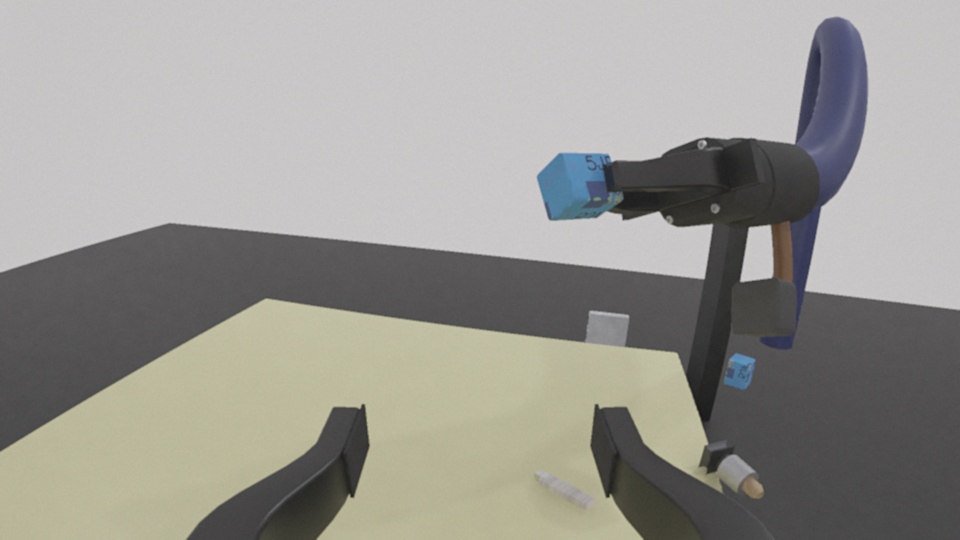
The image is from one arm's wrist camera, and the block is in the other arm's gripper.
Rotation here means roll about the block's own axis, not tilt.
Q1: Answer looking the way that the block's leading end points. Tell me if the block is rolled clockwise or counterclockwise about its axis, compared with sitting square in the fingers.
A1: clockwise
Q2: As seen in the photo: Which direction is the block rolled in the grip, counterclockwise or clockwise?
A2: counterclockwise
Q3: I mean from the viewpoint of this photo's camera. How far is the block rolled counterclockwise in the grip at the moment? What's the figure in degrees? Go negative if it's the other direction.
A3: 12
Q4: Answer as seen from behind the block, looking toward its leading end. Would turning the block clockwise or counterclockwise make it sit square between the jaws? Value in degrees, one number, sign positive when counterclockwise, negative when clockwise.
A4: 12
